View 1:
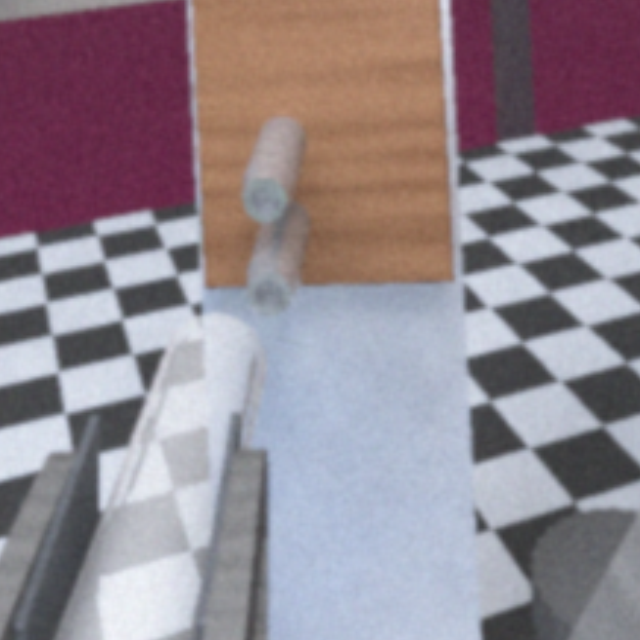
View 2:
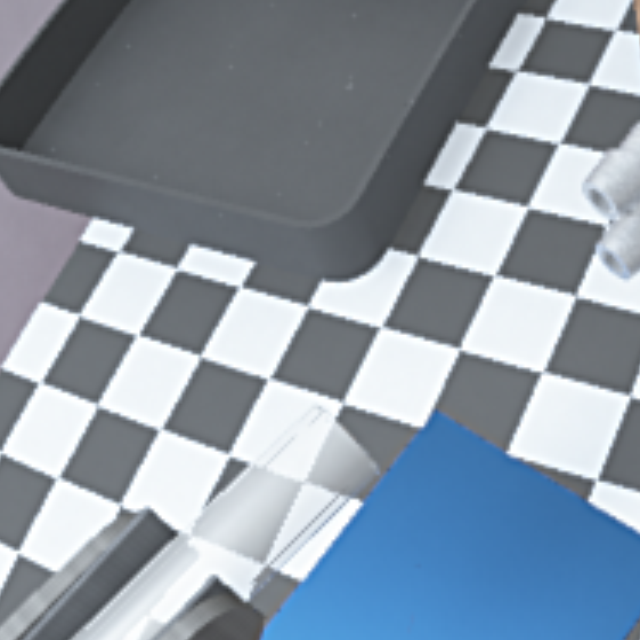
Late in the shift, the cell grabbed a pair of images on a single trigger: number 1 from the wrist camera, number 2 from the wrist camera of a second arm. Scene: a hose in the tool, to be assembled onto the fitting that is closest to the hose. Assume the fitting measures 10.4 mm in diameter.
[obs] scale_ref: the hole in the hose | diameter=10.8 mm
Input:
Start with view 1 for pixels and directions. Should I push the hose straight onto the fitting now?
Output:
Not yet. Move the hose 2 mm further from the camera. Then push it straight on.
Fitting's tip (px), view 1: [264, 200]
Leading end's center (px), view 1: [216, 363]
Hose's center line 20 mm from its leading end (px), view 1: [186, 463]
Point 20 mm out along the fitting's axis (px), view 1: [249, 252]
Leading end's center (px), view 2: [347, 437]
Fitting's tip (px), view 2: [600, 201]
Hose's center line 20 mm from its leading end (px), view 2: [248, 532]
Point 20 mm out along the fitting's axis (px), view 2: [511, 284]
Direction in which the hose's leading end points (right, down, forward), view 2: [0.67, -0.66, 0.33]
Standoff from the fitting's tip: 54 mm
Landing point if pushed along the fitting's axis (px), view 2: [601, 197]
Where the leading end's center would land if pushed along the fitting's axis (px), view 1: [267, 191]
